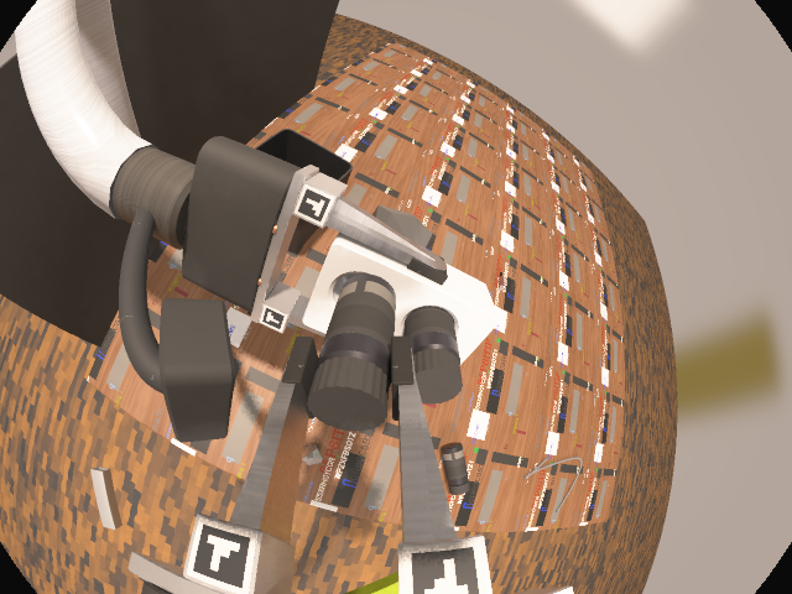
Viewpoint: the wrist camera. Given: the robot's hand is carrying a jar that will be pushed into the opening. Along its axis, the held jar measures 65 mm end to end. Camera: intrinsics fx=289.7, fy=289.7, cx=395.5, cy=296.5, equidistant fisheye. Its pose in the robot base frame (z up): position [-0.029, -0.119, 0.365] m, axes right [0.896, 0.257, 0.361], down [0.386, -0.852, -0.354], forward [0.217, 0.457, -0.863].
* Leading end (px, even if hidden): [368, 296]
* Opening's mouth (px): [358, 298]
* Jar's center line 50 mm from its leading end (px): [353, 376]
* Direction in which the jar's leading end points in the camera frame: [0.03, -0.55, 0.83]
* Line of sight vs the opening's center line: 35.5°
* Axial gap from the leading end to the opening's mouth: 4.9 mm
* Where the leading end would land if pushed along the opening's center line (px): [369, 290]
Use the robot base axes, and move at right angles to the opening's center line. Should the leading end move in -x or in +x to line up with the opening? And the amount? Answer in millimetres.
-x, 3.1 mm
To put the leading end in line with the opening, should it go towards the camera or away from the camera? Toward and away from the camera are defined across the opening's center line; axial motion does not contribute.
Away
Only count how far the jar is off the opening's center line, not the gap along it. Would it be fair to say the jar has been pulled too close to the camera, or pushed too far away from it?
pulled
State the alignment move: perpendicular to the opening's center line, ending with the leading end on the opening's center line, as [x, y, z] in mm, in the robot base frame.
[-3.1, -3.6, -6.1]
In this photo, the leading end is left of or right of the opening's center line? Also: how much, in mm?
Right, 4.4 mm
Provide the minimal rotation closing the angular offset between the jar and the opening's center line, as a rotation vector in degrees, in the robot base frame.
[0, 0, 0]
